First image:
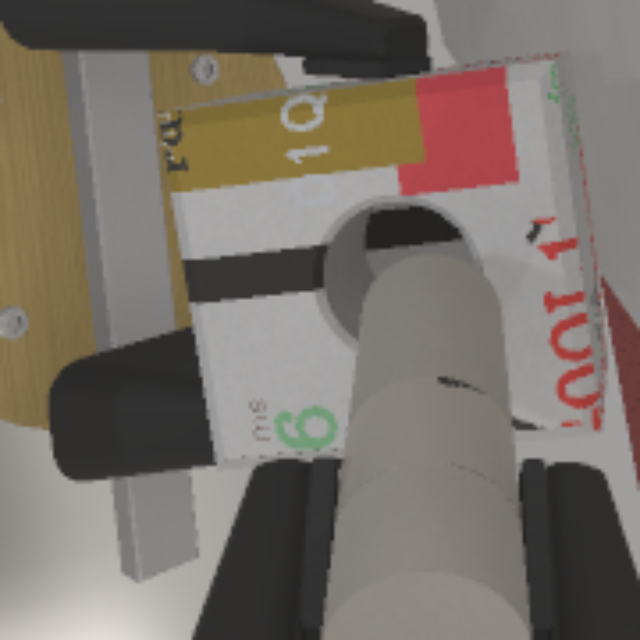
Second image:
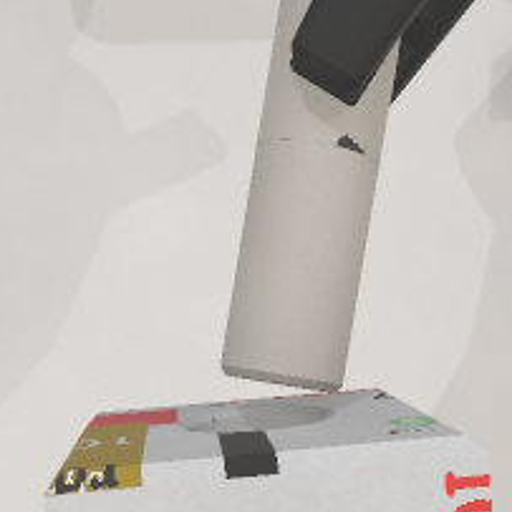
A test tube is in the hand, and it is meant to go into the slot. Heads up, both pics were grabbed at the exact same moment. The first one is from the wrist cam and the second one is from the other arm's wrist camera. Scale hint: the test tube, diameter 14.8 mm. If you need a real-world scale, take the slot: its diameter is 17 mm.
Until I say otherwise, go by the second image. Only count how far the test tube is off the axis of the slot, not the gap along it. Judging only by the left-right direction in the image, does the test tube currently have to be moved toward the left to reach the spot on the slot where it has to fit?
Yes

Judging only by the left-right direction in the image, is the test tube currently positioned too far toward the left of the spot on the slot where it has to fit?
No

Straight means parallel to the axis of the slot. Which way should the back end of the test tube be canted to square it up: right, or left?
It should be canted left.

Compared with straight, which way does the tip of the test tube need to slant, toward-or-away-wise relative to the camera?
Away from the camera

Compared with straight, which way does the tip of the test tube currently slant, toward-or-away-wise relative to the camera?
Toward the camera

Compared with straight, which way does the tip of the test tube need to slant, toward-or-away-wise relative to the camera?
Away from the camera

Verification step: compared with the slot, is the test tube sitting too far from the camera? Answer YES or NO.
YES

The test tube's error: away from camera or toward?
Away from the camera.

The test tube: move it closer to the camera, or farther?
Closer
